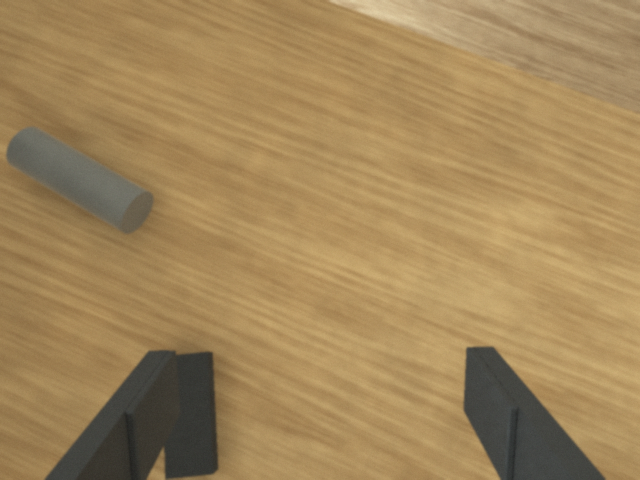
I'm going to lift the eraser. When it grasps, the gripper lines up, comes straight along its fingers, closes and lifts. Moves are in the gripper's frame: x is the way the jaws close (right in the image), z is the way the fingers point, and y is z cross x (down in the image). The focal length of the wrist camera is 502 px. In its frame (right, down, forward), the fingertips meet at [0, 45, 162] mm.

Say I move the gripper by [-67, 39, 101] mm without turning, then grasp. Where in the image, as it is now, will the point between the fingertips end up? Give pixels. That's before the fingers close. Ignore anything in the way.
[194, 360]

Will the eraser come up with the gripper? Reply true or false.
true

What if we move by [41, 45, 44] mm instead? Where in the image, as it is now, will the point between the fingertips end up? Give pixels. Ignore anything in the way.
[419, 430]

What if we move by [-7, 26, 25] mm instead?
[302, 413]

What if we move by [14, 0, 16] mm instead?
[359, 358]

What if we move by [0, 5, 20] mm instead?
[320, 367]

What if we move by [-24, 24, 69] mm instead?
[269, 360]

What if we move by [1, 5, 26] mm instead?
[323, 361]

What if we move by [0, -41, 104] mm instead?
[319, 209]
